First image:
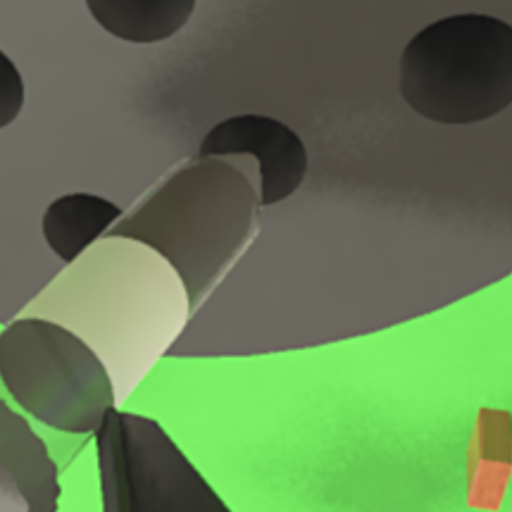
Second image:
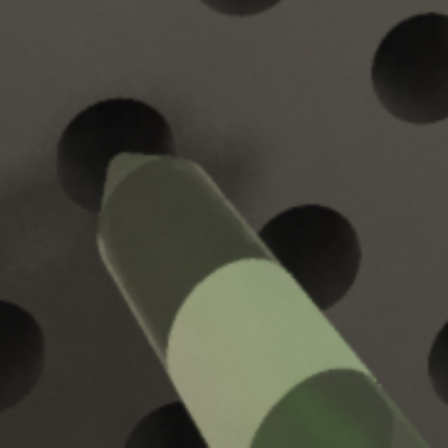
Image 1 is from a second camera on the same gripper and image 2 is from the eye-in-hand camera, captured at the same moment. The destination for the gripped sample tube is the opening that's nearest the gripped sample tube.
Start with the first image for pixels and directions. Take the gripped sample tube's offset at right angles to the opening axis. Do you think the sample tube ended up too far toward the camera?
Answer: Yes

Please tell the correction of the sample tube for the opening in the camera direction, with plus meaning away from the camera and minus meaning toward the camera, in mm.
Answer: +1 mm

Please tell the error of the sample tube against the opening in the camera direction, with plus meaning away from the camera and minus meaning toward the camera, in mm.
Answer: -1 mm

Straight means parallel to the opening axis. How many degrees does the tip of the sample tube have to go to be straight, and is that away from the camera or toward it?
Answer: 3°, toward the camera

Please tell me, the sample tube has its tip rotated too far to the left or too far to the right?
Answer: Too far to the right.

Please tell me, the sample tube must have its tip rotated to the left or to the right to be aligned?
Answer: To the left.

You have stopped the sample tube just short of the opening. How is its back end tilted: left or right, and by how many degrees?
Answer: Left, 15°
